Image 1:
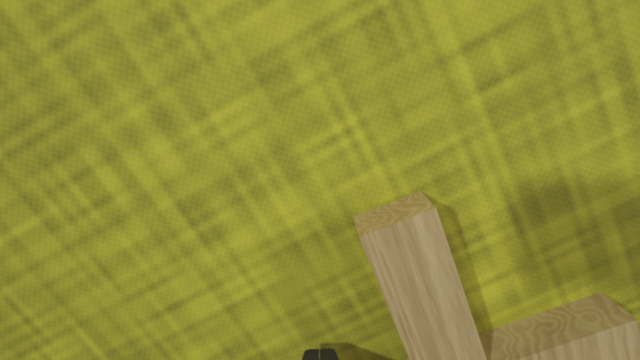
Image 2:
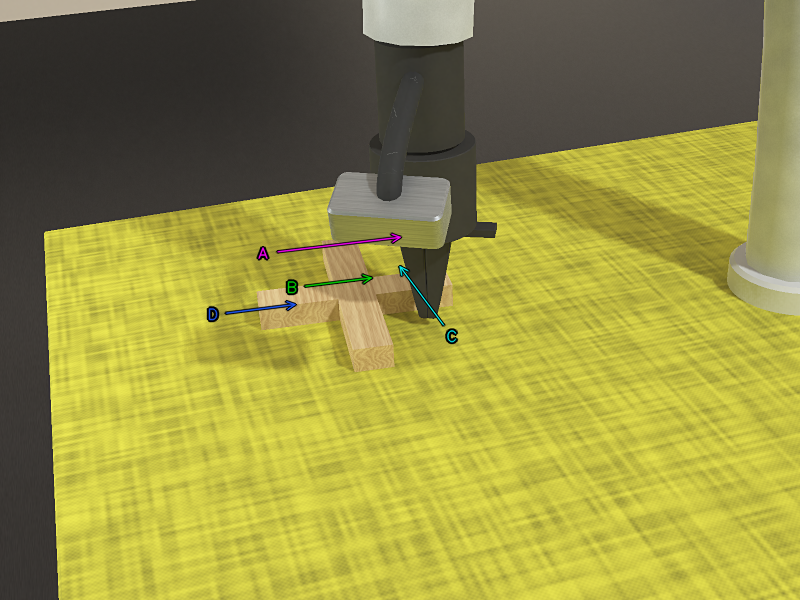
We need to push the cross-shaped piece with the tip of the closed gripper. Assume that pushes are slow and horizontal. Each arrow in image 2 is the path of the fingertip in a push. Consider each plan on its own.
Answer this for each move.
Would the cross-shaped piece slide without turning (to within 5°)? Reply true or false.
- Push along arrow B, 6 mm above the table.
false
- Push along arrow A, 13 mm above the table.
false
